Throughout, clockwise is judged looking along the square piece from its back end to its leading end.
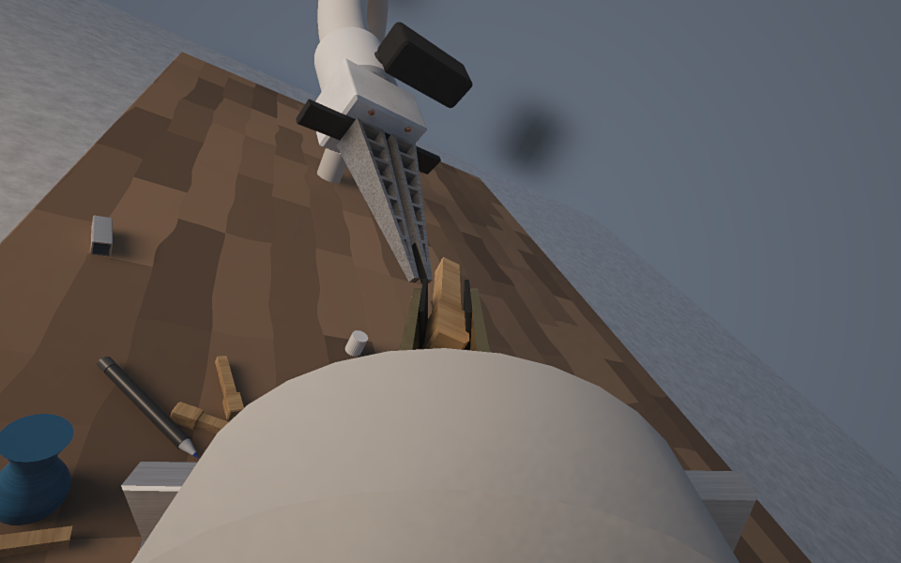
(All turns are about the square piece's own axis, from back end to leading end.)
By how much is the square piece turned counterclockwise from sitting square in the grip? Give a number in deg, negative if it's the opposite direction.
-25.9
